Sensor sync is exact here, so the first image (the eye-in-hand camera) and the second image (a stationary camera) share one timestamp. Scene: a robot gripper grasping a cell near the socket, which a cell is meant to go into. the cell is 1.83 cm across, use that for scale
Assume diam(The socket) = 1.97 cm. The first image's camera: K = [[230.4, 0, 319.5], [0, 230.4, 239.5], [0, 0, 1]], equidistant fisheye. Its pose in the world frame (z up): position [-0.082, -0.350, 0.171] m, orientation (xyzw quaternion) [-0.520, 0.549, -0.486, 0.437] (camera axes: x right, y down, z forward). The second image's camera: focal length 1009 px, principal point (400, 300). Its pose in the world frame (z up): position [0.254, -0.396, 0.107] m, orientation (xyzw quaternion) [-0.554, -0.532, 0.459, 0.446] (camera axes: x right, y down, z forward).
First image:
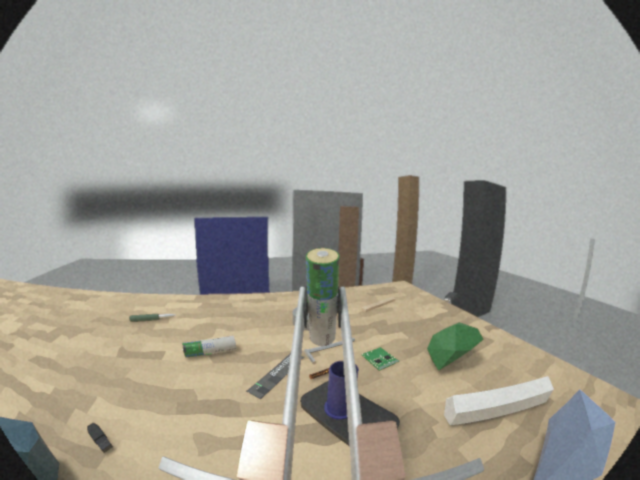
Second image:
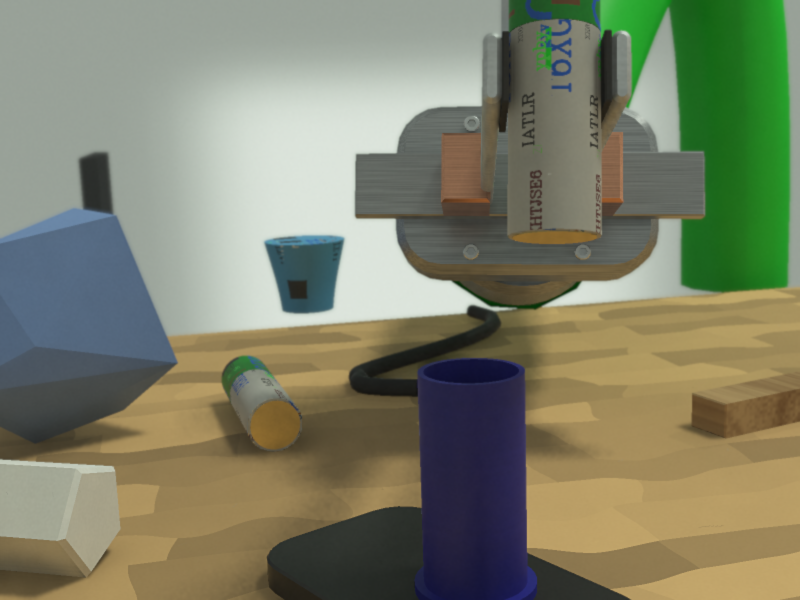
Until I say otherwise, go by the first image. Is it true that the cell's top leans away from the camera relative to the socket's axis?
no
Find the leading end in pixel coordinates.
(322, 336)
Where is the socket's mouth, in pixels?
(344, 368)
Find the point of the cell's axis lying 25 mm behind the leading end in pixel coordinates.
(322, 310)
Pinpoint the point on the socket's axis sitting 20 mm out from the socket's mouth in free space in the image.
(346, 348)
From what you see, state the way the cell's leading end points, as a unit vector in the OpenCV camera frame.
[0.00, 0.91, 0.41]
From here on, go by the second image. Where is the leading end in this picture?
(554, 238)
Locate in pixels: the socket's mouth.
(471, 370)
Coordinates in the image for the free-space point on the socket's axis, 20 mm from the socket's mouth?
(468, 274)
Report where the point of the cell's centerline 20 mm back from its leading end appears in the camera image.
(554, 138)
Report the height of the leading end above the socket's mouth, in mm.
27.4
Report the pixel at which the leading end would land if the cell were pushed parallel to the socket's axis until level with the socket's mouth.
(555, 373)
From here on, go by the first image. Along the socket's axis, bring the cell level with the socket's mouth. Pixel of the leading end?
(321, 366)
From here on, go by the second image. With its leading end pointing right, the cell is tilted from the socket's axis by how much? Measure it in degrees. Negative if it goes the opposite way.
-1
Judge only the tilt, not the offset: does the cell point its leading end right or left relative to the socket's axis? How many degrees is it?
1 degree left
